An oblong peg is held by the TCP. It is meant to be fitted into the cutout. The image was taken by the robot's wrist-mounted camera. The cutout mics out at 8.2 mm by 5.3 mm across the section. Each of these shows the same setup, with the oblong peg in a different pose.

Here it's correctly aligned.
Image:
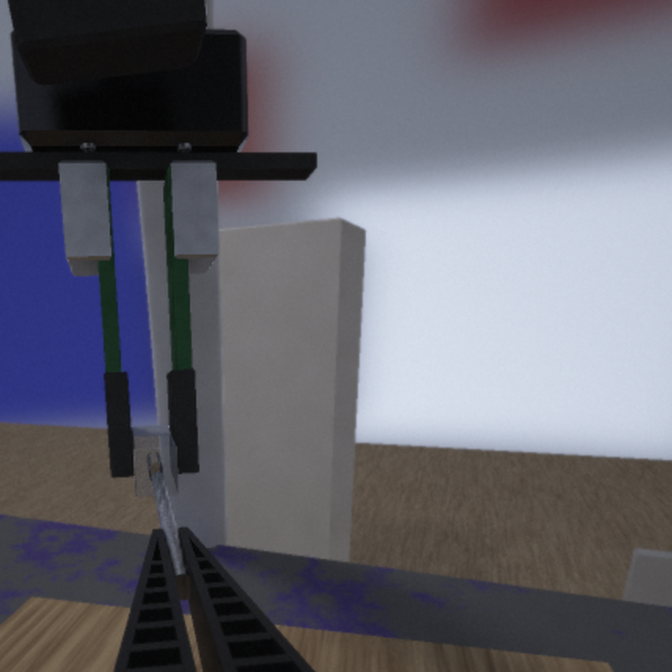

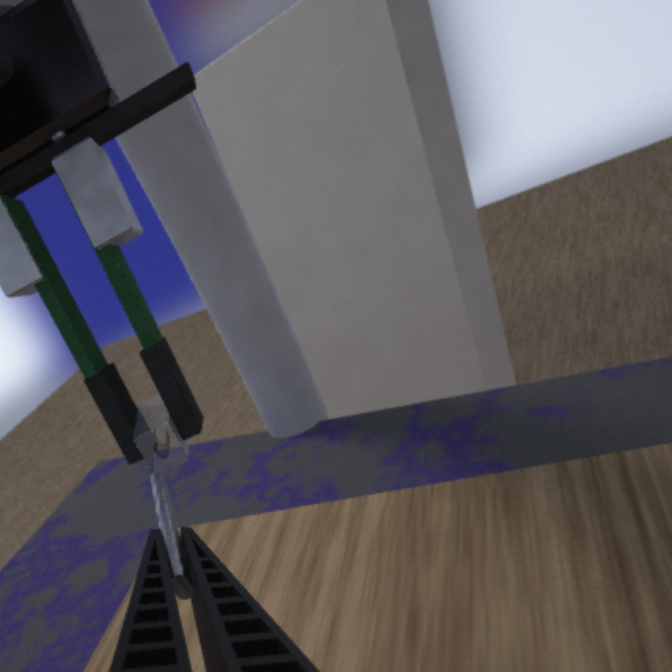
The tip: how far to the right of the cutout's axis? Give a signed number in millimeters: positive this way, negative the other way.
-1
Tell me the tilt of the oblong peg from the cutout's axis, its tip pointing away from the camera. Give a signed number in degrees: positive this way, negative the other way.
+11
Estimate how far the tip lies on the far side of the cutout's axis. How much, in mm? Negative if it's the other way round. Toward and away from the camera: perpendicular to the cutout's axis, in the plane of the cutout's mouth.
-3
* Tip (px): (158, 481)
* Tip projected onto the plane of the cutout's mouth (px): (159, 443)

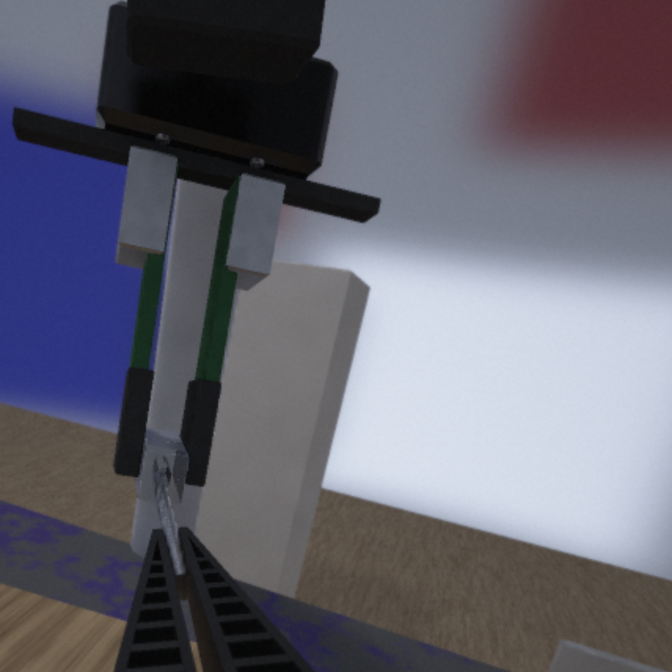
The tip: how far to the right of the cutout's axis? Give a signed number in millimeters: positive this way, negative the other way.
-2
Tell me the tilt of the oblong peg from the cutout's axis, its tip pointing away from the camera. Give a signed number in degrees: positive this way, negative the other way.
0
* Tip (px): (158, 481)
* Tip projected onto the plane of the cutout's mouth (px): (157, 479)

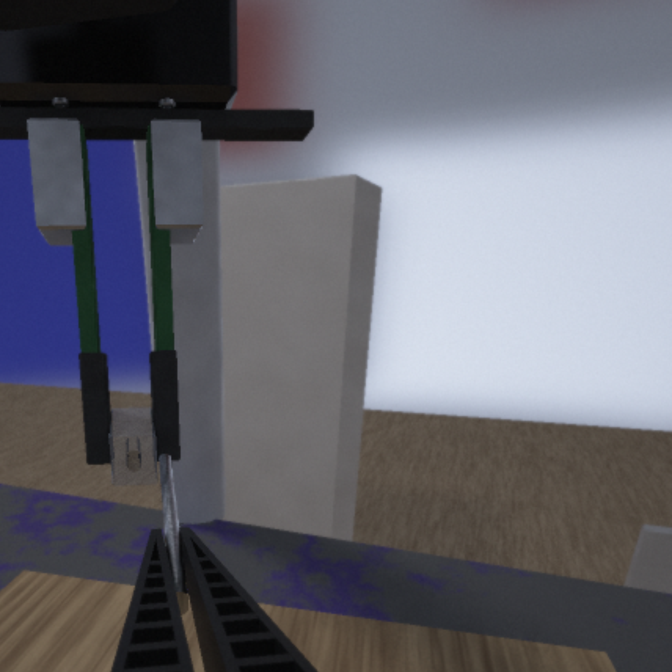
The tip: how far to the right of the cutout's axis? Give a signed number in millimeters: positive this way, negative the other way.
+11
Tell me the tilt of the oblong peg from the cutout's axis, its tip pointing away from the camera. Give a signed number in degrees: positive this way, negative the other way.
-5
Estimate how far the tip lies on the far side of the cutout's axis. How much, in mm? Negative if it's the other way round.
+1
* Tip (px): (165, 462)
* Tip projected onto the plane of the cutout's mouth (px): (164, 460)
